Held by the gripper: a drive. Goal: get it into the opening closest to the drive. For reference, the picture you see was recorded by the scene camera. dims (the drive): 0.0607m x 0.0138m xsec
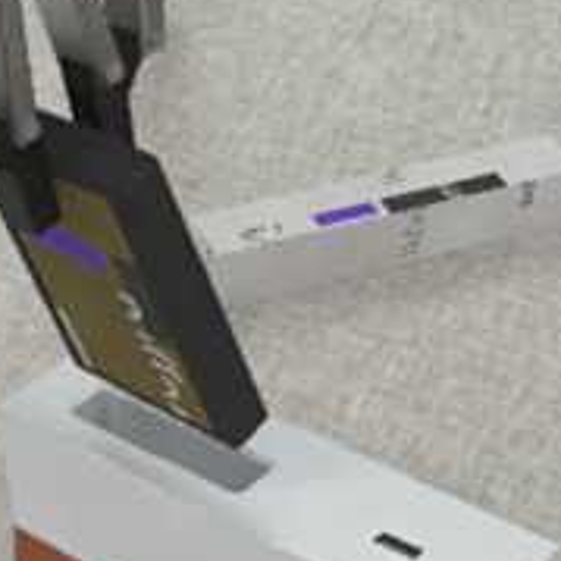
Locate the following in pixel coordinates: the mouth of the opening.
[167, 435]

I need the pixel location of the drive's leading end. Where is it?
[169, 391]

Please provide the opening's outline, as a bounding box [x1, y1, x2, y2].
[66, 383, 273, 492]

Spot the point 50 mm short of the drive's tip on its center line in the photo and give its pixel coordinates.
[110, 264]

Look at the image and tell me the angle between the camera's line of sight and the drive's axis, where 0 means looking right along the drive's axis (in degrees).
43 degrees

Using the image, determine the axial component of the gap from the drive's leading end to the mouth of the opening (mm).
18.6 mm

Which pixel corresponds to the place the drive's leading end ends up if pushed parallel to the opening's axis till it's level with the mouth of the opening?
[176, 447]

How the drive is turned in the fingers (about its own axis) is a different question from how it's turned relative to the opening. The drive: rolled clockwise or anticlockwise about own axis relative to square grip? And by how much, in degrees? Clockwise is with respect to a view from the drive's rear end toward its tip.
0 degrees

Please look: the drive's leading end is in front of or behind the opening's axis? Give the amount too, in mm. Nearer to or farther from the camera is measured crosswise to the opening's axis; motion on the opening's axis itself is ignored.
in front, 5.8 mm

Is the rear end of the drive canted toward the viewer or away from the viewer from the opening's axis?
toward

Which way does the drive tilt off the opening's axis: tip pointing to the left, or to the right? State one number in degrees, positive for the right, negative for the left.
13

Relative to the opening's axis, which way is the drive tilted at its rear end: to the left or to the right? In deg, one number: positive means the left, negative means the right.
13
